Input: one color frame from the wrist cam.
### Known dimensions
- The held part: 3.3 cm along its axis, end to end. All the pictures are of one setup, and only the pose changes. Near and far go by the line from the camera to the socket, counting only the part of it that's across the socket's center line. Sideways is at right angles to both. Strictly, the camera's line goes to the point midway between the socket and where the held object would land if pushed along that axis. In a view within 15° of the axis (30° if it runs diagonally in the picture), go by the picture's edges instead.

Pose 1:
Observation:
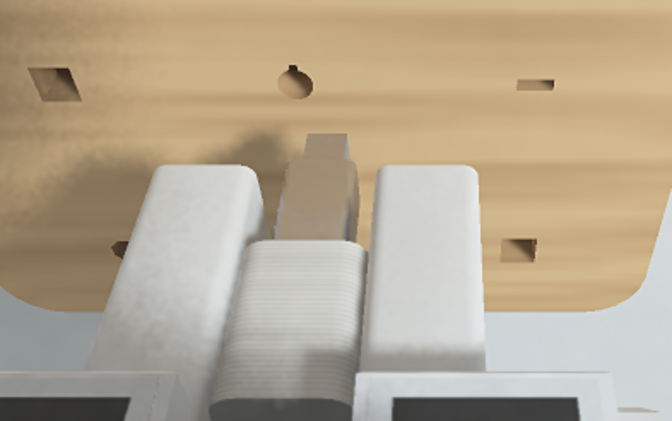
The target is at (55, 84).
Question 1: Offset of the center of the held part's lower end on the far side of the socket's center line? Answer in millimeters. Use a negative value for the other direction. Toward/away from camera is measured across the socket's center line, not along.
-14.8

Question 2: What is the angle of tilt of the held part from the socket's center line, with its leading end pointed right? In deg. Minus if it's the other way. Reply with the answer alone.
0

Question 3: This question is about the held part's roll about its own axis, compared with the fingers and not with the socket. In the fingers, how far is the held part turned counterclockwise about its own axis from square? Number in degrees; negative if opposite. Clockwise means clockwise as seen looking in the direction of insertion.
0

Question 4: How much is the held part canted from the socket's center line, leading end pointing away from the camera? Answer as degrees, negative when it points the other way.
0

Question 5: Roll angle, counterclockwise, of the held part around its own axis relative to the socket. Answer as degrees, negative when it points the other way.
0
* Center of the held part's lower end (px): (329, 148)

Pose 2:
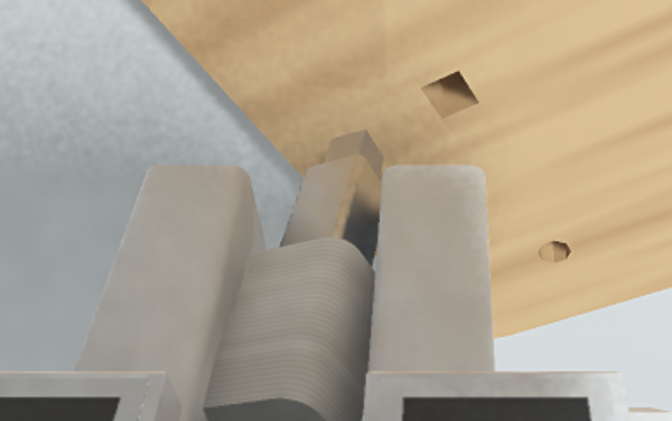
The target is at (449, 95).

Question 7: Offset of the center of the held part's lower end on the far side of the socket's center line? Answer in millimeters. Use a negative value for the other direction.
3.4

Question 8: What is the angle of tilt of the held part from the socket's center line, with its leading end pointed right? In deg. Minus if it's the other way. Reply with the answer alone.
5

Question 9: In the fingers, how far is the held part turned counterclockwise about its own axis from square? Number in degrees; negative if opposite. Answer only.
24

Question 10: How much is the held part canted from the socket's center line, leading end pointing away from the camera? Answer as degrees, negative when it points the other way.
-2

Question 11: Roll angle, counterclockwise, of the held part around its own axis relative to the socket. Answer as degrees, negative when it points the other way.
-5
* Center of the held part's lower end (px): (358, 147)

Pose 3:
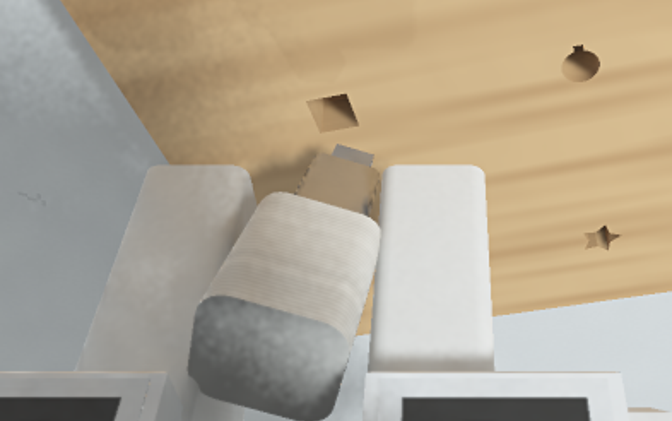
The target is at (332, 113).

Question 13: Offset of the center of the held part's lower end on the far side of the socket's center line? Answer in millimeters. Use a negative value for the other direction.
1.1

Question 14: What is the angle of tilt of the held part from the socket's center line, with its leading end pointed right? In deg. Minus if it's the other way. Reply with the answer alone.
8

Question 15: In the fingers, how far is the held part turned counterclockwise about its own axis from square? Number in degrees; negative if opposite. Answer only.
-16

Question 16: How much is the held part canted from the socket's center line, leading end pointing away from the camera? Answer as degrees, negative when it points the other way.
17

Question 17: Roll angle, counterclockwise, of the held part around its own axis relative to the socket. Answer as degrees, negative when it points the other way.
-28
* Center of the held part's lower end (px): (351, 165)

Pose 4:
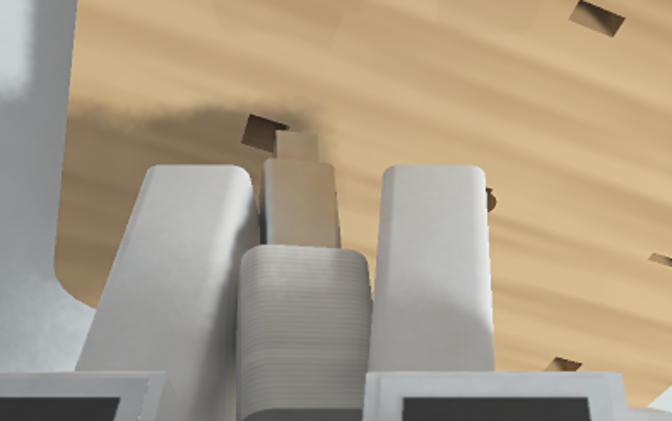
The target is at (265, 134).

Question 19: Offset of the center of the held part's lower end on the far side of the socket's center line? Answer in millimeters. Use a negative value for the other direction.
-6.2

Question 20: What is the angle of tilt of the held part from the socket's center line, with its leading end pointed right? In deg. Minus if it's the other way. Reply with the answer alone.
-9

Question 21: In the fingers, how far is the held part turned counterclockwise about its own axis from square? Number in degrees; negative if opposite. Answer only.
-16

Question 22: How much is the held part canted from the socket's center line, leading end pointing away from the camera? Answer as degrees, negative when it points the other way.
0

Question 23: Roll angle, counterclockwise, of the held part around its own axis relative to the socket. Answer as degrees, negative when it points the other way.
8
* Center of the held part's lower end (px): (294, 146)

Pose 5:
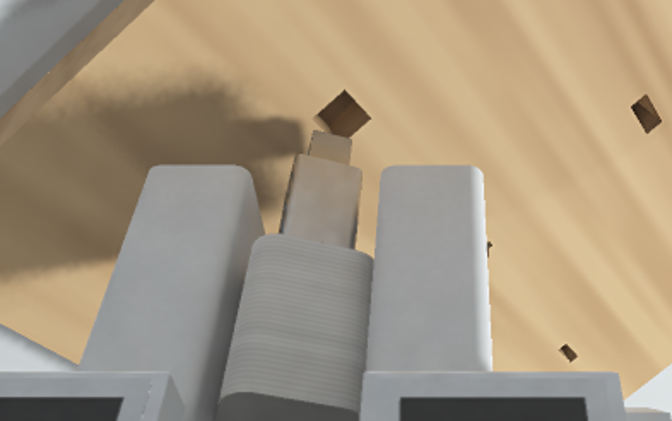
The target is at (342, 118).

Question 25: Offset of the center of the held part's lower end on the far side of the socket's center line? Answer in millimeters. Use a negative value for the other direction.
0.8

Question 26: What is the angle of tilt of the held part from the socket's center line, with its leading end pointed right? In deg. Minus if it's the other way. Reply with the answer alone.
23

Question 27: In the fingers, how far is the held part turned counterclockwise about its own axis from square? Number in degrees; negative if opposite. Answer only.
-18

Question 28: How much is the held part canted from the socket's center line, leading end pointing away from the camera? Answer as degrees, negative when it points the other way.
-3
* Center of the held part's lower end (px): (329, 148)

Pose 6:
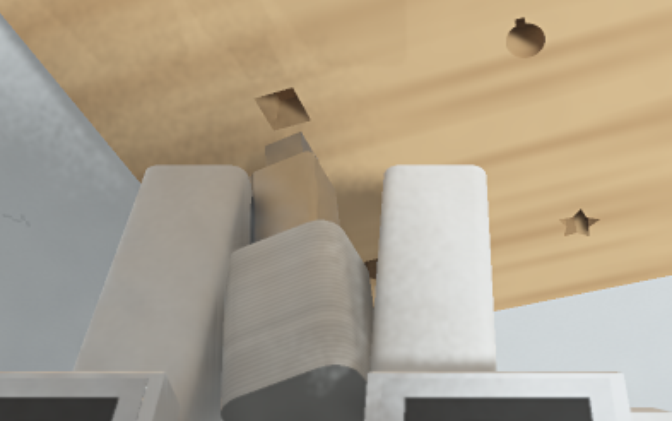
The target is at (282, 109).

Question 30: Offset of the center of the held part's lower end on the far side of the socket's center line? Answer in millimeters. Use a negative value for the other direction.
0.0

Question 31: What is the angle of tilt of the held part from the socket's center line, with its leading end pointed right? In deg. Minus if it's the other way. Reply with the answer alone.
-8

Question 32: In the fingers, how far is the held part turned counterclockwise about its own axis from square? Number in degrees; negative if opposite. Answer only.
19

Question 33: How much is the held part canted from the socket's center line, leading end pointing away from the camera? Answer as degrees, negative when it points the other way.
6

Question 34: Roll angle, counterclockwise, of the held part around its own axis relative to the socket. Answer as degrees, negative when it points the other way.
1
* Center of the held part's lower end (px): (292, 152)

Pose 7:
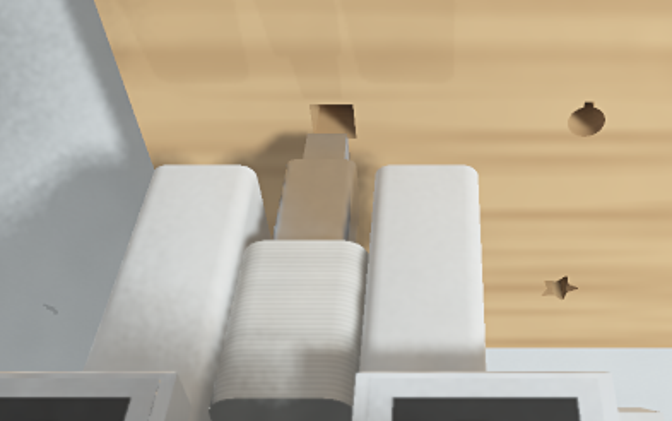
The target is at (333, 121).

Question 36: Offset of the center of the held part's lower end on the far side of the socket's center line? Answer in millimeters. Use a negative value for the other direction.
0.0

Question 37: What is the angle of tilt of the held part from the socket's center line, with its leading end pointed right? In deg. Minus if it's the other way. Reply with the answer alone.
0

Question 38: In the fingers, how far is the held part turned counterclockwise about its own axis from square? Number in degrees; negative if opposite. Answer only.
0

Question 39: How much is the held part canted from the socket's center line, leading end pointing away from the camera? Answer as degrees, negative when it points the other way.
0

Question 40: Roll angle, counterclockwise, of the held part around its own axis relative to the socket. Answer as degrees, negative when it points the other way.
0
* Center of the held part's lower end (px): (329, 148)

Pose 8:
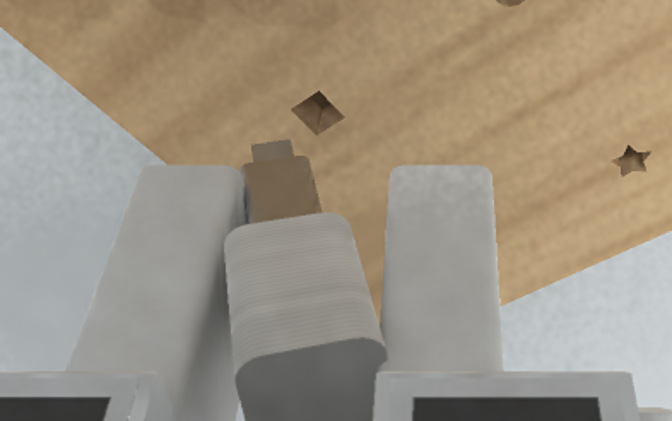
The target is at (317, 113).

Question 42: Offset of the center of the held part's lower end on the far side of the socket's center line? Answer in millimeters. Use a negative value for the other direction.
-2.4

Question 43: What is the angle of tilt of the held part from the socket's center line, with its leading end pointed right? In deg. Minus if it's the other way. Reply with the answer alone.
-13

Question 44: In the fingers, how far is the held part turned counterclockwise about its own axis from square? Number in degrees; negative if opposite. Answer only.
1

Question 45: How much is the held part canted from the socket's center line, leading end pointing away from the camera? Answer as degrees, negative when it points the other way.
11
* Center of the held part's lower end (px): (273, 157)
